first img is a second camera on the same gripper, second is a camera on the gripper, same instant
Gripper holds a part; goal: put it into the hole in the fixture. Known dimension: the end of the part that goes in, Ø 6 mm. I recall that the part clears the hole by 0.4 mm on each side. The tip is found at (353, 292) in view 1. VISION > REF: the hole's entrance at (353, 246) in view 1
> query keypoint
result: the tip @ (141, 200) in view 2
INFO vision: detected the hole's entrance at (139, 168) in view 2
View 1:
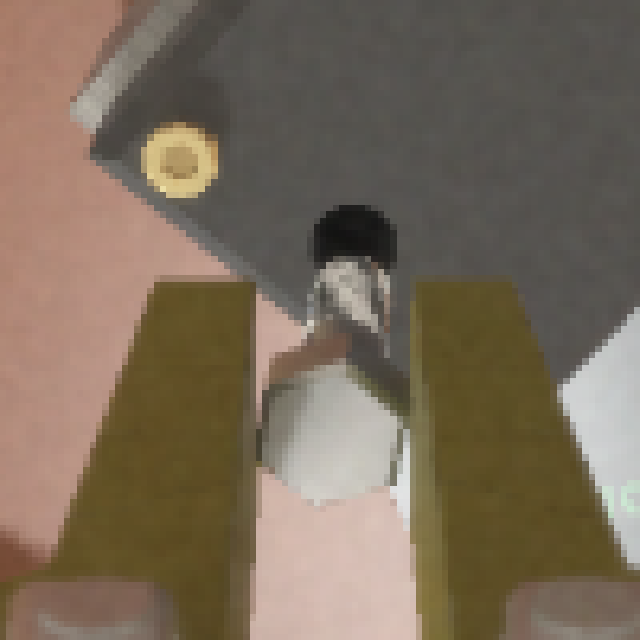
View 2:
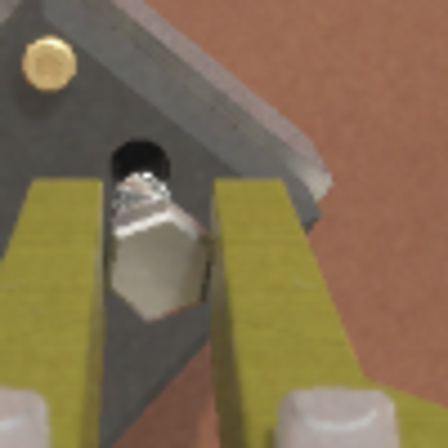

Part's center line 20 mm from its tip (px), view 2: (156, 256)
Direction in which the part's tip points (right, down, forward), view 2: [-0.08, -0.27, 0.96]
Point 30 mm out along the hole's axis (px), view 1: (343, 402)
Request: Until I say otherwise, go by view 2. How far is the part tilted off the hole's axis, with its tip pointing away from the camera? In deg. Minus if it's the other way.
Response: 2
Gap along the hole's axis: 0.011 m
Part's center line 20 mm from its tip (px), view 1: (334, 414)
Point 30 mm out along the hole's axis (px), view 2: (150, 257)
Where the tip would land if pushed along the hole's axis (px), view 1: (356, 242)
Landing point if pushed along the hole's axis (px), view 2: (137, 171)
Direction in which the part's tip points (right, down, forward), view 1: [0.08, -0.40, 0.91]
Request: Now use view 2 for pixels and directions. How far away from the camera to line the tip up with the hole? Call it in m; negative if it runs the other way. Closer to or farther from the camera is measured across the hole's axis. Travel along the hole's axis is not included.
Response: 0.000
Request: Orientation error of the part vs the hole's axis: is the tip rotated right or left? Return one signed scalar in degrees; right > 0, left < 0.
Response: -2
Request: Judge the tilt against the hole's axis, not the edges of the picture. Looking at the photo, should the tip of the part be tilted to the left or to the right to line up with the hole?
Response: To the right.
